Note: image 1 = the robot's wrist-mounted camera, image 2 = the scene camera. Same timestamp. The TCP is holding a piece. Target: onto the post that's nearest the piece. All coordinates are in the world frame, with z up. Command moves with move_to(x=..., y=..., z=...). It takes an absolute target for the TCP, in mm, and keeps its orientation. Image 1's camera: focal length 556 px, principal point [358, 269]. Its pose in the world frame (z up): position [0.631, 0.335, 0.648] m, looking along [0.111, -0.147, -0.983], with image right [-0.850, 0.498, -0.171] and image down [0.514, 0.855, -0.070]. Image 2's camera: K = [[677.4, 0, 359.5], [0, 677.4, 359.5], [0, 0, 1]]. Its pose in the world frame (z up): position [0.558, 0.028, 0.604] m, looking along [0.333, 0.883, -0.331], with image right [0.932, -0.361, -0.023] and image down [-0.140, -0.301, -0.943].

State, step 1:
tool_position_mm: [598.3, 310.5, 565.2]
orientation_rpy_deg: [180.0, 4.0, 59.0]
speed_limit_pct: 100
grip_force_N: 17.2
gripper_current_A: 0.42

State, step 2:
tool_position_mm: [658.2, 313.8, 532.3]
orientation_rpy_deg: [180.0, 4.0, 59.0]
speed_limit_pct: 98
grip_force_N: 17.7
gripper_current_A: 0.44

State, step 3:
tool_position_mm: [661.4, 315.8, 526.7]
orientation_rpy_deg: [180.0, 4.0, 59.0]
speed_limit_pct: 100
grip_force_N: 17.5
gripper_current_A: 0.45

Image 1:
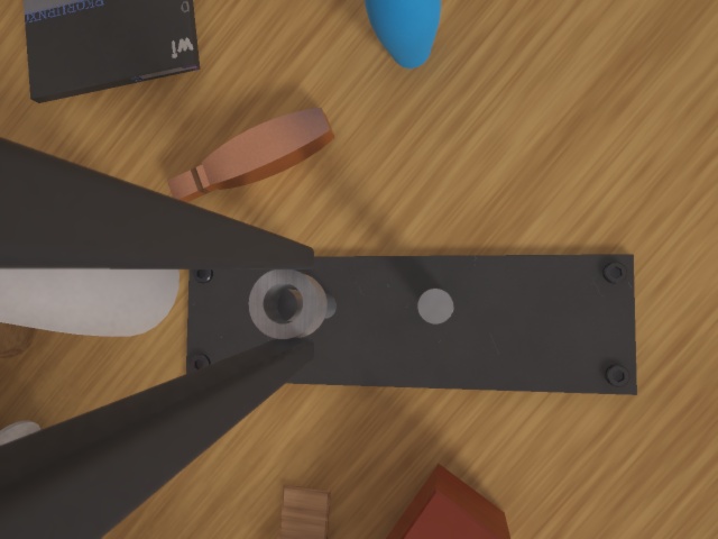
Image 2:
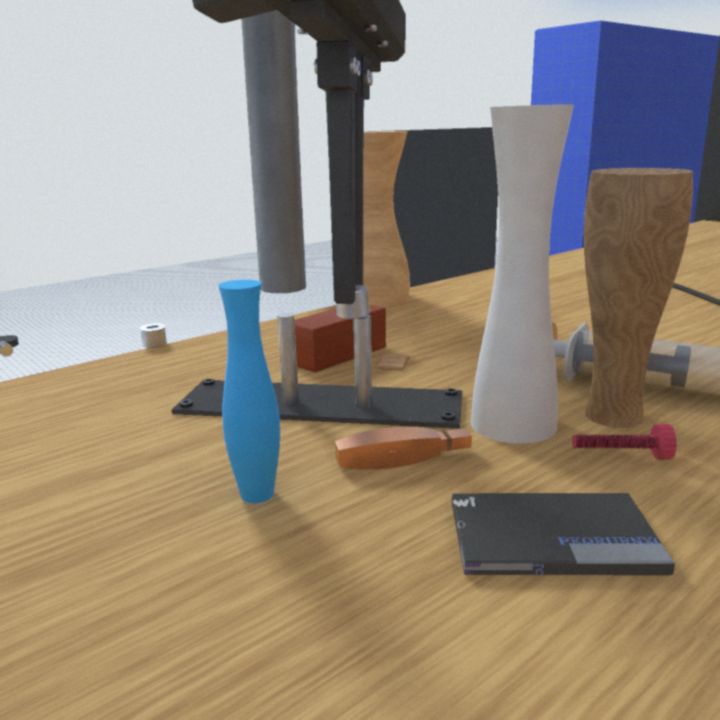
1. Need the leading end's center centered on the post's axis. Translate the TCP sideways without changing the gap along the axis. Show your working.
Now at [661.4, 315.8, 526.7]
Move by [3.4, -2.1, 0.0]
x: 661.4 + 3.4 = 664.8
y: 315.8 - 2.1 = 313.7
z: 526.7 + 0.0 = 526.7
Final answer: move_to(x=664.8, y=313.7, z=526.7)
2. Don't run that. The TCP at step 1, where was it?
[598.3, 310.5, 565.2]
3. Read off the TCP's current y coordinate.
315.8
